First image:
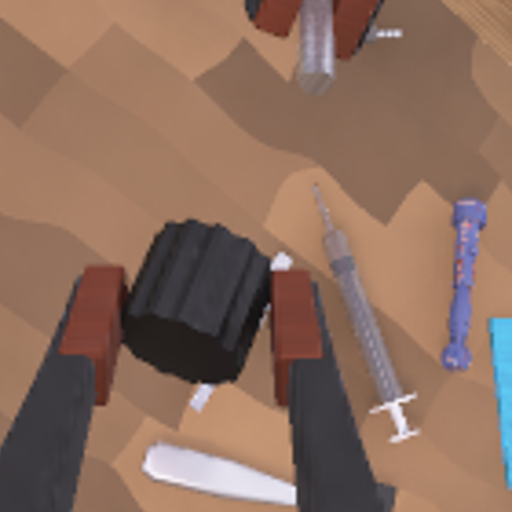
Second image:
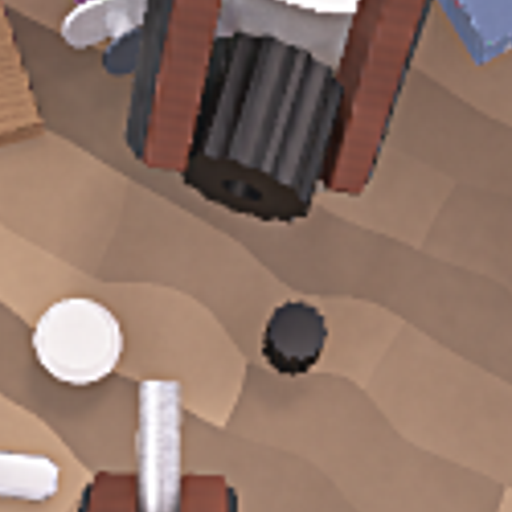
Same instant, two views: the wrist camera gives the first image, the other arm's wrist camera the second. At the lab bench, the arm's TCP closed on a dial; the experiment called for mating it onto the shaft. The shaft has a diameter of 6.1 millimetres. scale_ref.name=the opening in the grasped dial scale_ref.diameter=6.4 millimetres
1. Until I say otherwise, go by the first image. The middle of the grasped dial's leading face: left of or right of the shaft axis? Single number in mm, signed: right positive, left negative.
-16.3
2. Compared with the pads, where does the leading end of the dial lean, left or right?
right
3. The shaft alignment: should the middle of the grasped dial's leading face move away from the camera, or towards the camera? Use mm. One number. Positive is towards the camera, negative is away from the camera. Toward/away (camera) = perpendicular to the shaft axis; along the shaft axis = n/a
8.3
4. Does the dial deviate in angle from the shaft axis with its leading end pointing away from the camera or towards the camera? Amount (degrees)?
away, 3°
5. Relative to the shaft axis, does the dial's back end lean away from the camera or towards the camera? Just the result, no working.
towards
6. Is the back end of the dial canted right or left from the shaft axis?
left
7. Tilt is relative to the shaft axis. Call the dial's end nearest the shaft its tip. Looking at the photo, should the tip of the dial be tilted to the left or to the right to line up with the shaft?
To the left.
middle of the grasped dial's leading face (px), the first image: (215, 260)
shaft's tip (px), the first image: (316, 82)
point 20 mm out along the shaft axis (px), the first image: (316, 180)
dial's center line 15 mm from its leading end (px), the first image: (185, 334)
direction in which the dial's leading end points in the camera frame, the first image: [0.29, -0.86, 0.41]
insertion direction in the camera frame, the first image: [0.00, -0.93, 0.37]
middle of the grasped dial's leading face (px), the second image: (241, 189)
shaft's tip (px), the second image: (160, 384)
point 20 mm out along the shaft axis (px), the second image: (161, 237)
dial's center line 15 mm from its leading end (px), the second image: (271, 94)
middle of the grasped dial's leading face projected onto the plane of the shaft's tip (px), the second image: (238, 395)
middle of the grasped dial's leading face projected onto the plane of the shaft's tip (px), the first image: (222, 110)
